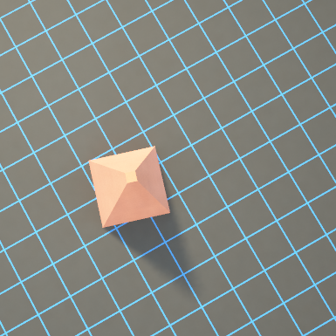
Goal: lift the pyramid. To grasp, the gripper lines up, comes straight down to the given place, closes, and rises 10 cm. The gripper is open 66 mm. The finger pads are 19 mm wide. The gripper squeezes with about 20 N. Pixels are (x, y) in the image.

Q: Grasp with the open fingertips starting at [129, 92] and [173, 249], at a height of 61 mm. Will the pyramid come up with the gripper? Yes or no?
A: Yes
